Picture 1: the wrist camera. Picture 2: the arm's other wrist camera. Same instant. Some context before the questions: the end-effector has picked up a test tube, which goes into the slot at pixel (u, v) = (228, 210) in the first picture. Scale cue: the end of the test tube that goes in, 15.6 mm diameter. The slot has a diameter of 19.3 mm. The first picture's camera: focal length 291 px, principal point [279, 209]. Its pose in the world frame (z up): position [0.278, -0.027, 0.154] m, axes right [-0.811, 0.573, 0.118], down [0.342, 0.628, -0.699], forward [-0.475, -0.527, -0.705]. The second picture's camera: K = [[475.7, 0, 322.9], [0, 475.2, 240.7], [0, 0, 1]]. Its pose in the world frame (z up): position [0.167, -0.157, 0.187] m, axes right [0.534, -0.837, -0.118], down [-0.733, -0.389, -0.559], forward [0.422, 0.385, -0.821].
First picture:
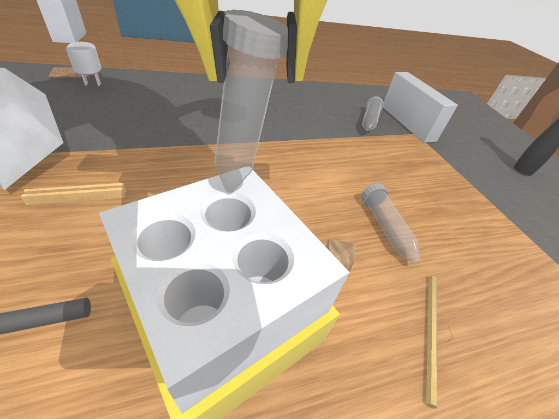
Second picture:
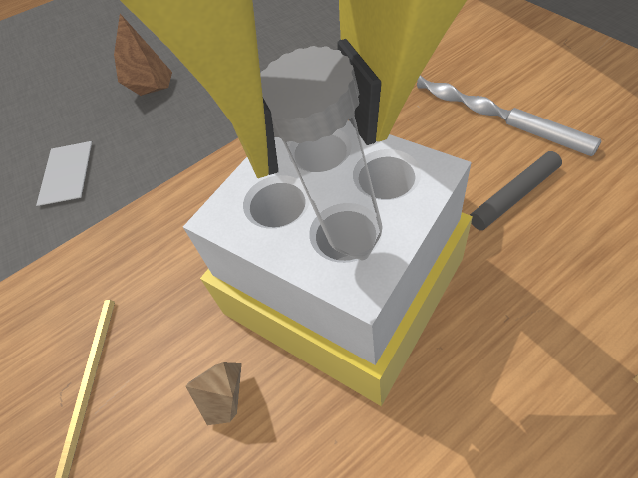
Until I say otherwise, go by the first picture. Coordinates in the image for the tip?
[229, 189]

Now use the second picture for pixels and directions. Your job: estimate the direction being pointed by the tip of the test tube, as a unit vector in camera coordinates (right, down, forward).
[0.24, 0.51, 0.83]

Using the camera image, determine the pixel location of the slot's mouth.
[345, 231]

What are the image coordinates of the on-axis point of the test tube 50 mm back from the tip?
[322, 141]

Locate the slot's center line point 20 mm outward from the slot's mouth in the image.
[339, 190]

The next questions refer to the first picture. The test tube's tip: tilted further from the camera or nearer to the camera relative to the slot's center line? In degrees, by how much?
Further, 1°

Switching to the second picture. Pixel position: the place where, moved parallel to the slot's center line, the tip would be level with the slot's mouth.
[362, 257]

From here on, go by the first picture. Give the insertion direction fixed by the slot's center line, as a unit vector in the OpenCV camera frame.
[-0.12, 0.70, 0.71]

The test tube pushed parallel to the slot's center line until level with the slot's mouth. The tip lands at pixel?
[229, 192]

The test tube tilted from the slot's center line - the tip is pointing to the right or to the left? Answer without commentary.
Left

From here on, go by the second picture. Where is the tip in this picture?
[362, 254]

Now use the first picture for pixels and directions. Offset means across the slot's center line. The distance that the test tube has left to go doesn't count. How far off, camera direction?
11.4 mm too far from the camera.

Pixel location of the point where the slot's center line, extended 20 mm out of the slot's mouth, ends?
[228, 173]

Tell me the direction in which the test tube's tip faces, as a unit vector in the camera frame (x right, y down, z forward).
[-0.25, 0.68, 0.69]
